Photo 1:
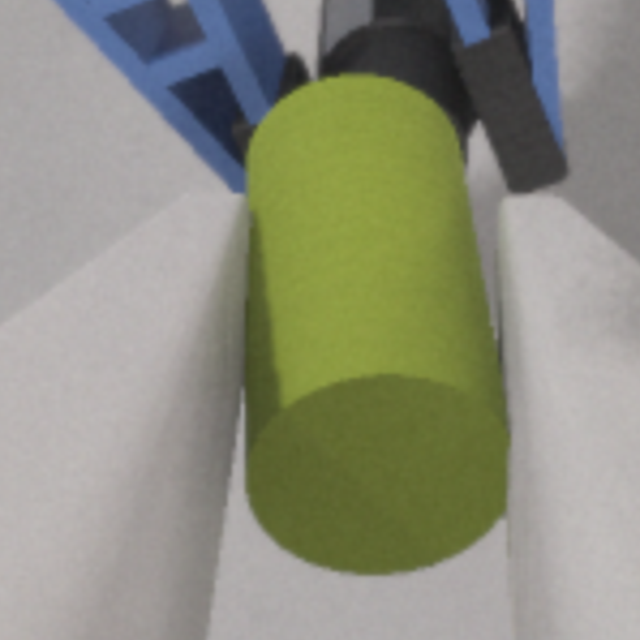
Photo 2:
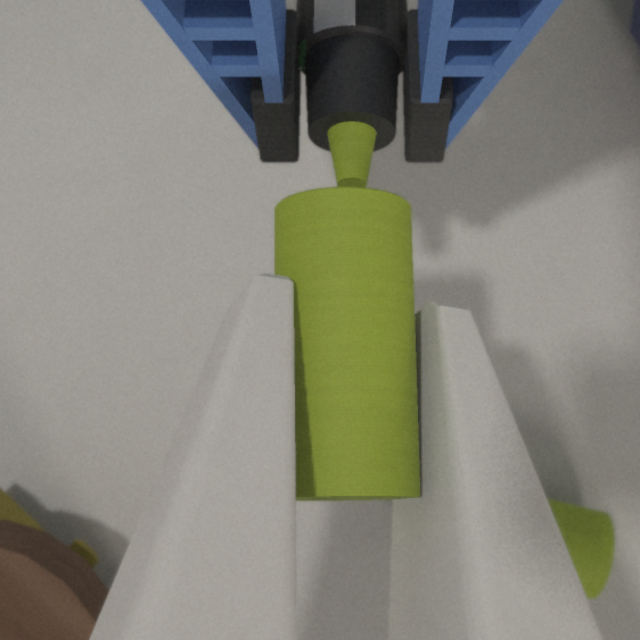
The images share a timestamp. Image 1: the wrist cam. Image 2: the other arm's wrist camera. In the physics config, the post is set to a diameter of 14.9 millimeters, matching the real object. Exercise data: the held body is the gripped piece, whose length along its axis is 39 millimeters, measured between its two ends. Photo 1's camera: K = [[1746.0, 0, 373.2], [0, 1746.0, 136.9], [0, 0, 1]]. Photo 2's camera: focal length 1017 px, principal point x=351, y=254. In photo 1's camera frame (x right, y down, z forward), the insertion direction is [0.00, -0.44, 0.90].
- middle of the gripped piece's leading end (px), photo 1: x=354, y=165
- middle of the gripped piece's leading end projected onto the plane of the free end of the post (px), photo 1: x=355, y=126
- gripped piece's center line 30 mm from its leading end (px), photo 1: x=373, y=391
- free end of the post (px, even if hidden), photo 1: x=401, y=195
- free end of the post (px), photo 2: x=351, y=184
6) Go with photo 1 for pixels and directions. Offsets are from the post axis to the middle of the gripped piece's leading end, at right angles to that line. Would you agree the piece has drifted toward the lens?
Yes
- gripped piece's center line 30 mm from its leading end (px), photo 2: x=345, y=426
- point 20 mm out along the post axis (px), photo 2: x=351, y=310
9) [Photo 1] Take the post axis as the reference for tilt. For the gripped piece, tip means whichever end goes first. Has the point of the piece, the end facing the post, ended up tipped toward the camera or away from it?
Toward the camera
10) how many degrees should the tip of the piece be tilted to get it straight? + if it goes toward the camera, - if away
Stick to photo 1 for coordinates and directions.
-6°
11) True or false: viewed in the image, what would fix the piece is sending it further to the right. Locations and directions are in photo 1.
True
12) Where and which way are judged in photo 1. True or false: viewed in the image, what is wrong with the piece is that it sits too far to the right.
False
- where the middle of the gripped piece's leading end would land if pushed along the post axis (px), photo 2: x=343, y=158
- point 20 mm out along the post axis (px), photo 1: x=403, y=309
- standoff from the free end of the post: 7.9 mm
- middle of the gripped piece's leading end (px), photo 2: x=342, y=208
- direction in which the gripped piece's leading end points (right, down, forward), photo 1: [-0.06, -0.54, 0.84]
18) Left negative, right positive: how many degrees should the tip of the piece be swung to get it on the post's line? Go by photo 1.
4°
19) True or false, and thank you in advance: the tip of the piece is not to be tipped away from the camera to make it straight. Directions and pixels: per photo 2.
False
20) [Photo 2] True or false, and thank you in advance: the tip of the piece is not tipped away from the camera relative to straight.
True
